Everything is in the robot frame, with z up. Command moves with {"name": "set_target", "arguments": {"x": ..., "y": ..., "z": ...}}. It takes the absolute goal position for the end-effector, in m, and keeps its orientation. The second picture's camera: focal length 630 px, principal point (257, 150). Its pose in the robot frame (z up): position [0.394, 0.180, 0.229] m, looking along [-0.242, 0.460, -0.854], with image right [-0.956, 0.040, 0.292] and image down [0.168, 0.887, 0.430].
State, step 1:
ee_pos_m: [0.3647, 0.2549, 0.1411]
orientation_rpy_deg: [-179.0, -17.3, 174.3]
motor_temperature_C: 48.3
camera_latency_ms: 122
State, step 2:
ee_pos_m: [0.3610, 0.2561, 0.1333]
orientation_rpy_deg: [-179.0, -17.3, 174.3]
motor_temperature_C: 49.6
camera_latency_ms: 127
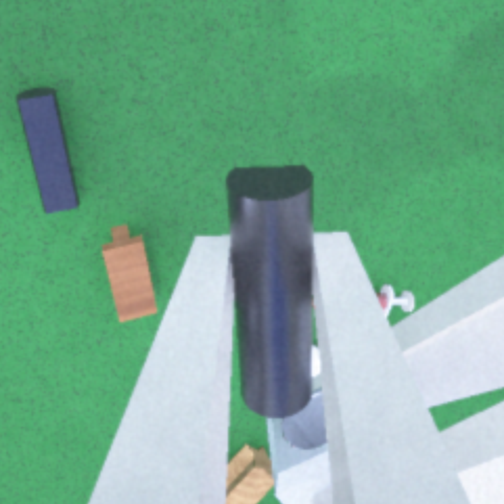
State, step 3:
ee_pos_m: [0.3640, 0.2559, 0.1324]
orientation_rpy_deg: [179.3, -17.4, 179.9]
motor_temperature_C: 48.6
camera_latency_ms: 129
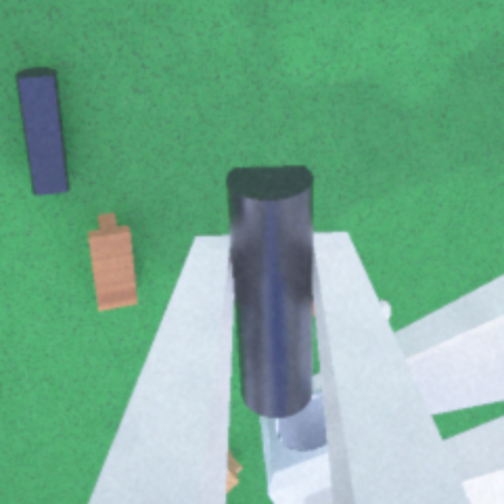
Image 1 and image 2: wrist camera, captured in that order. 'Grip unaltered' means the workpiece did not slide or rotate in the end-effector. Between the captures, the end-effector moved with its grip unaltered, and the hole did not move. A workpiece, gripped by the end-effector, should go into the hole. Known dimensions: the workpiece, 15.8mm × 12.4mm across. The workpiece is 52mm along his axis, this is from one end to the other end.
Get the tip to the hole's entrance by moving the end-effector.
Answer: {"name": "set_target", "arguments": {"x": 0.3571, "y": 0.2641, "z": 0.1352}}
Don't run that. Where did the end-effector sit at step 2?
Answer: [0.3610, 0.2561, 0.1333]
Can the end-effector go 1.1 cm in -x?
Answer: {"name": "set_target", "arguments": {"x": 0.3530, "y": 0.2559, "z": 0.1324}}
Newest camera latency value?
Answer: 129 ms
